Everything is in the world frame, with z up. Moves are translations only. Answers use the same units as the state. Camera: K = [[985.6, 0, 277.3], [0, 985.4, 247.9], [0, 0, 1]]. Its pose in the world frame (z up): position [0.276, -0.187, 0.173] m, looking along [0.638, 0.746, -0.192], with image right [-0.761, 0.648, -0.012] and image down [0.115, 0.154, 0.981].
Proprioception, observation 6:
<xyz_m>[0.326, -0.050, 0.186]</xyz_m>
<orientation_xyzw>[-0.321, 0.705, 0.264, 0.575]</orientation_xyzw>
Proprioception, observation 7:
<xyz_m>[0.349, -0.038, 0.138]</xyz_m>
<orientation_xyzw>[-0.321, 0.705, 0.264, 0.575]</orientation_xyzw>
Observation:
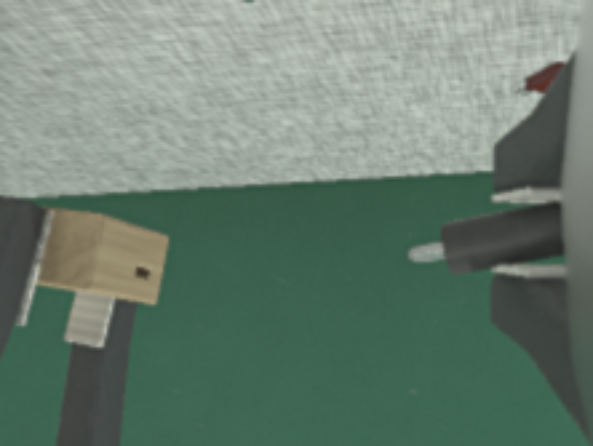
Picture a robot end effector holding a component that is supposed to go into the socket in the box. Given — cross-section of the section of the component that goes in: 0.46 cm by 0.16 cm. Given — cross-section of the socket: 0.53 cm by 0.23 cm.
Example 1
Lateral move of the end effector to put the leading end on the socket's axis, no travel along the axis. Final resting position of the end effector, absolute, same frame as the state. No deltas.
[0.355, -0.020, 0.146]
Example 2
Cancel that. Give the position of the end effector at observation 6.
[0.326, -0.050, 0.186]
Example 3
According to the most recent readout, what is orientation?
[-0.321, 0.705, 0.264, 0.575]
